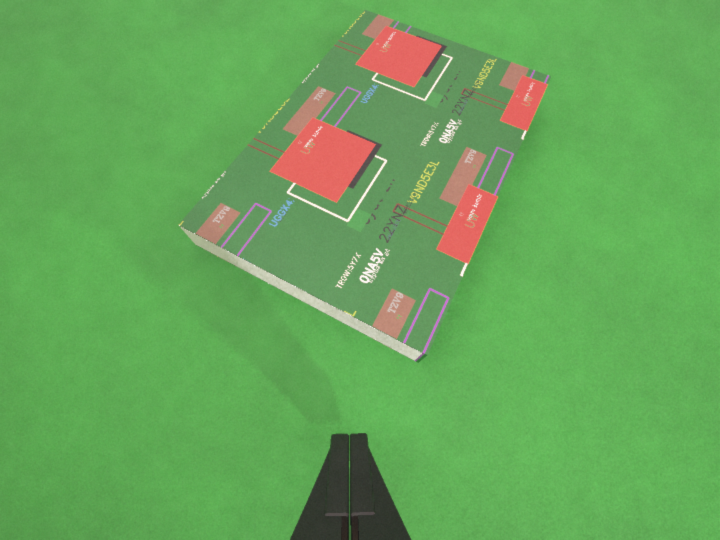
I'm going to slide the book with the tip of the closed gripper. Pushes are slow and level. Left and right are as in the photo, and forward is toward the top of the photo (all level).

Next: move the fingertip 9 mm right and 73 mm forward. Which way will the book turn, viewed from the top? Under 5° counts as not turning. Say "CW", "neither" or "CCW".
neither

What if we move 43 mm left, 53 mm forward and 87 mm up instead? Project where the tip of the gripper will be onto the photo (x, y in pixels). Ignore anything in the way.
(144, 188)

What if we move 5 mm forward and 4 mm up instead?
(349, 433)

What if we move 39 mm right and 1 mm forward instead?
(452, 443)
